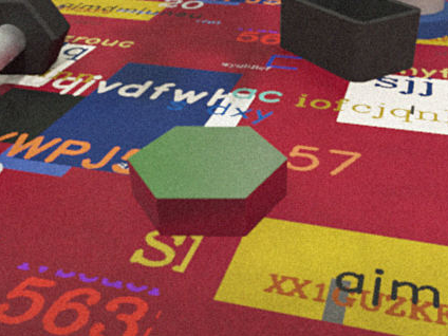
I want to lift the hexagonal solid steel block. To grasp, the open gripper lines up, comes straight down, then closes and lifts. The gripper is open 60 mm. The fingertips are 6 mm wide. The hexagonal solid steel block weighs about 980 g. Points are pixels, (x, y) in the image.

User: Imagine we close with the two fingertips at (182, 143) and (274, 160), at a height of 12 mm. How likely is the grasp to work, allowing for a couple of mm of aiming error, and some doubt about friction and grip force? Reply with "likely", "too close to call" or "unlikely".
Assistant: unlikely
